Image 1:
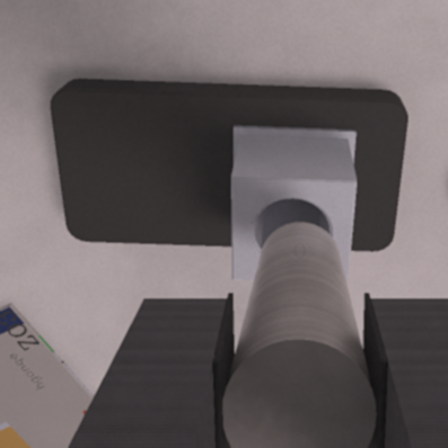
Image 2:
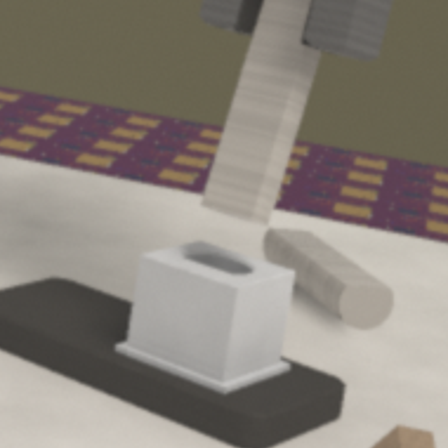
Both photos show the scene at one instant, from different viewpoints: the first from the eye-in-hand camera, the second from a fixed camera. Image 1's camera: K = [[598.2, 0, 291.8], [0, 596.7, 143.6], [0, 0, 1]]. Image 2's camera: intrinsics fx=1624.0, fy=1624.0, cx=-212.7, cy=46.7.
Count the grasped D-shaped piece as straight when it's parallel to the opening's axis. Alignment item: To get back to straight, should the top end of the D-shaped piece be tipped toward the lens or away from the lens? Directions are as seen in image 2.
The top end should be tipped 17° toward the lens.

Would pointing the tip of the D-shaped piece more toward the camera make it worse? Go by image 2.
Yes

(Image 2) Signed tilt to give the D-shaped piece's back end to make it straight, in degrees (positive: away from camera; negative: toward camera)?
-17°

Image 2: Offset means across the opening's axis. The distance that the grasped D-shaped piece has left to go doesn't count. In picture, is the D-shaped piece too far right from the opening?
Yes

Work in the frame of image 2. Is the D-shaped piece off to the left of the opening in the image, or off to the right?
It's off to the right.

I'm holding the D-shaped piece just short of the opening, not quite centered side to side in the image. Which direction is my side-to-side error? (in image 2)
Rightward.

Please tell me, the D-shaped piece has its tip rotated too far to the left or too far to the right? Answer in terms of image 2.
Too far to the left.

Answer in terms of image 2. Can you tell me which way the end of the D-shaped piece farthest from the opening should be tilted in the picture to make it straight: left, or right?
Left
